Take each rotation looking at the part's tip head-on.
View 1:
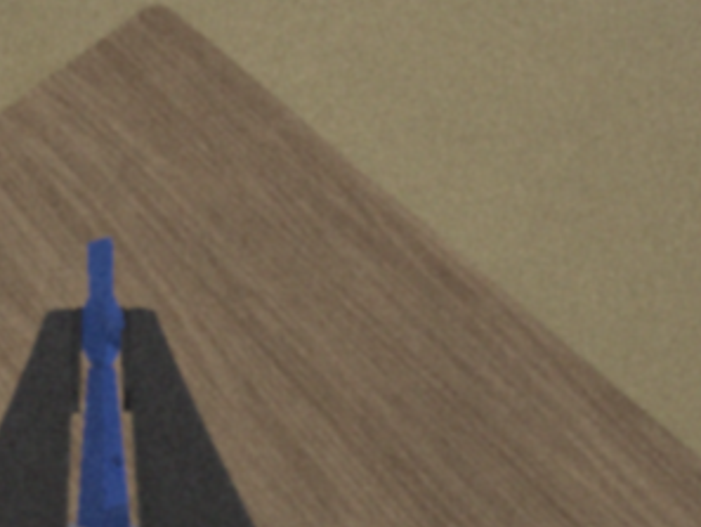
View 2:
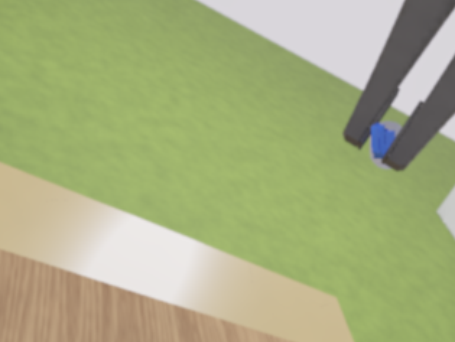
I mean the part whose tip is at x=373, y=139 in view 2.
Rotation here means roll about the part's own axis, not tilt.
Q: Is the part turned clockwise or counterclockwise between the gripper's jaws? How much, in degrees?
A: counterclockwise, 32°
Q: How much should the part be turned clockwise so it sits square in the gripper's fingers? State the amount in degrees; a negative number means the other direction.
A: +32
